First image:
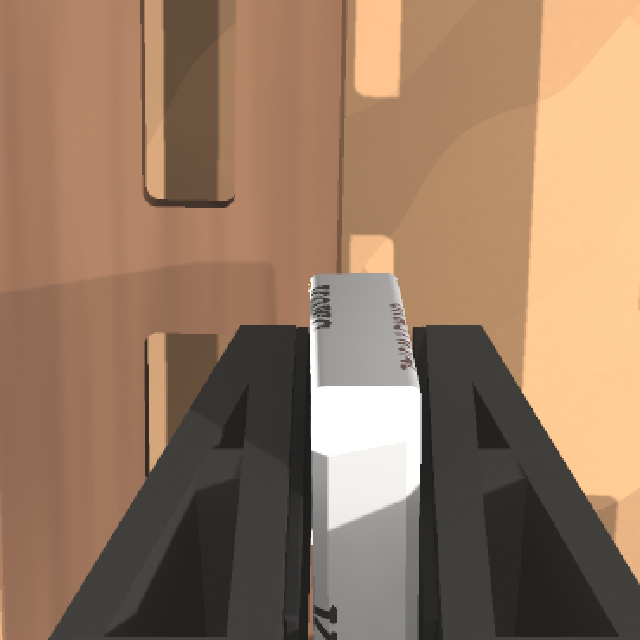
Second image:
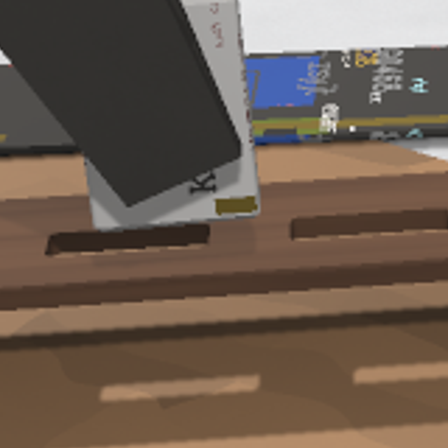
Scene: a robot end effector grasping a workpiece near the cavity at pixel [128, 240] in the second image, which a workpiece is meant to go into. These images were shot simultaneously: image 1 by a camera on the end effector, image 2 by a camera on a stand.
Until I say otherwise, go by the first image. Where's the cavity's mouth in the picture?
[189, 454]
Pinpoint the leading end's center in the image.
[353, 397]
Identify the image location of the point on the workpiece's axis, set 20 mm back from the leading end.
[361, 483]
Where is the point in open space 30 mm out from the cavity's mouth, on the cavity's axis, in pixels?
[156, 586]
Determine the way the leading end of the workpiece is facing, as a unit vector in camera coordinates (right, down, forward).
[-0.03, -0.33, 0.94]
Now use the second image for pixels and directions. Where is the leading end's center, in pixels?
[178, 216]
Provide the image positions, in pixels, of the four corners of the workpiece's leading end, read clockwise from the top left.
[103, 214], [254, 200], [254, 218], [101, 232]
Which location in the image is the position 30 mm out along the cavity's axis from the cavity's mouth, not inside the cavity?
[104, 34]
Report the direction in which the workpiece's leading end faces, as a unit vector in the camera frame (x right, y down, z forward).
[0.05, 0.89, 0.45]
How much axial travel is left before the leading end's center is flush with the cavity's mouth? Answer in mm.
9 mm
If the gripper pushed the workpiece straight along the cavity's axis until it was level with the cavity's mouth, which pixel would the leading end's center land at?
[185, 280]
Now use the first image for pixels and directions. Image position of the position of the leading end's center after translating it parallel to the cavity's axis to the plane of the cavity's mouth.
[353, 366]
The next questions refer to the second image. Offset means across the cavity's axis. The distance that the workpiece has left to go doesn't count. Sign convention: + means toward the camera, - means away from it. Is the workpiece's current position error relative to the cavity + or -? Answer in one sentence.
The error is +.
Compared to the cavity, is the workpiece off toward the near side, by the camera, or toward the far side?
Toward the near side, 15 mm.
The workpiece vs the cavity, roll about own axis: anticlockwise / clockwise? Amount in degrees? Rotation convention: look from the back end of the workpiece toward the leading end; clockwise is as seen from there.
1° anticlockwise
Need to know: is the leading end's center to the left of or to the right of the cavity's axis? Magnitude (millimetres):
7 mm right
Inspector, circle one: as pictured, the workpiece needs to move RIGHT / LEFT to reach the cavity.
Left
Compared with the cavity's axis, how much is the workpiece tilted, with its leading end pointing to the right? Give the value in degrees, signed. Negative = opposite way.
+1
